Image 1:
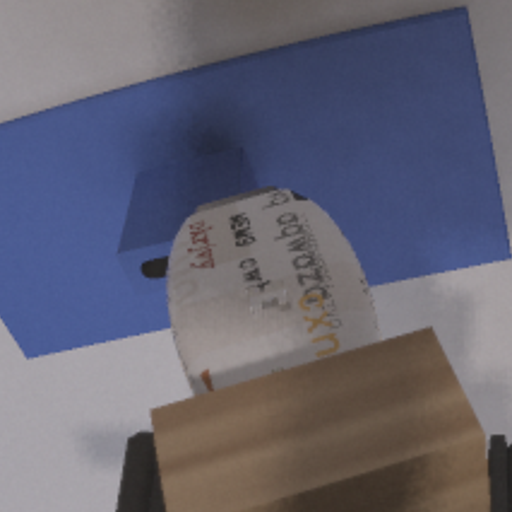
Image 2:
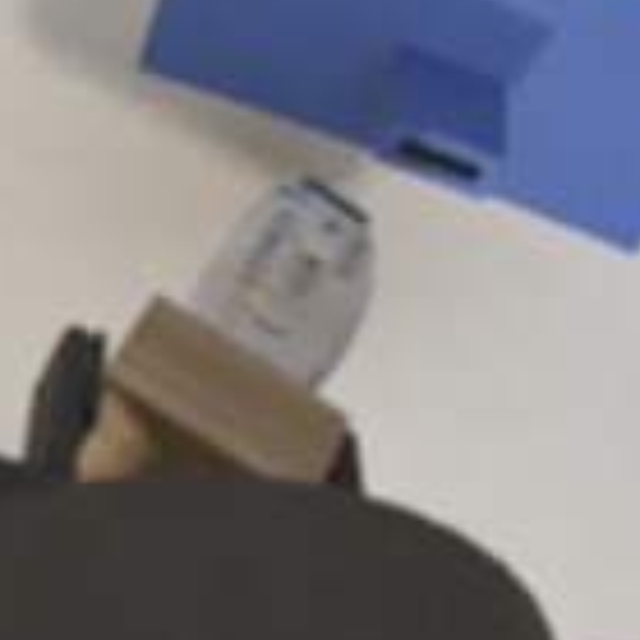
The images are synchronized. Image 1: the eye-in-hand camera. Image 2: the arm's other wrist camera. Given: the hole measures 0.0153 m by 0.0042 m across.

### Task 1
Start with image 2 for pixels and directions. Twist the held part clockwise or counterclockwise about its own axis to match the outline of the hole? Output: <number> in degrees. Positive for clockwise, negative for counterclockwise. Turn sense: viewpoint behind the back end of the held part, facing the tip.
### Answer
-6
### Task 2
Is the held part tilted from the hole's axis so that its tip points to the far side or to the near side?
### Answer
far side
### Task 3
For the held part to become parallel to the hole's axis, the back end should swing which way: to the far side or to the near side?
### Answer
far side
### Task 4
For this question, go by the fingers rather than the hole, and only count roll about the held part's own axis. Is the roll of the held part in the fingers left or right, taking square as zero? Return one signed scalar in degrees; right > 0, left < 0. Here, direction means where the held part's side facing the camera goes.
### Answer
-6
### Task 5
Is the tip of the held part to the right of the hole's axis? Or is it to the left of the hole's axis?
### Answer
left
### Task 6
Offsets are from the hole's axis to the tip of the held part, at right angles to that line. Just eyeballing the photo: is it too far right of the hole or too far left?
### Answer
It's too far left.
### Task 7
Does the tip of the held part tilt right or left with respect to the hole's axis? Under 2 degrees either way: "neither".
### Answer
right
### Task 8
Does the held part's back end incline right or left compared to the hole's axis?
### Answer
left
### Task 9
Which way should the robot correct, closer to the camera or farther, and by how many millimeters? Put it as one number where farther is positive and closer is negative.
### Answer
-7.7 mm
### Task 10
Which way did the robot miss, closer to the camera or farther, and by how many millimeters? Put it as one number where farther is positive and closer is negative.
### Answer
+7.7 mm
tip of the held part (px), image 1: (236, 202)
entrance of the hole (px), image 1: (183, 262)
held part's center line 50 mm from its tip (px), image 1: (311, 444)
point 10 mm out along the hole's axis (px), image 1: (177, 304)
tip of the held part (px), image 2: (336, 200)
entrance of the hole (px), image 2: (439, 160)
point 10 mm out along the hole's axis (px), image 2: (437, 199)
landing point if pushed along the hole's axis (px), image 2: (339, 184)
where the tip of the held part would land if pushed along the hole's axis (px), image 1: (238, 185)
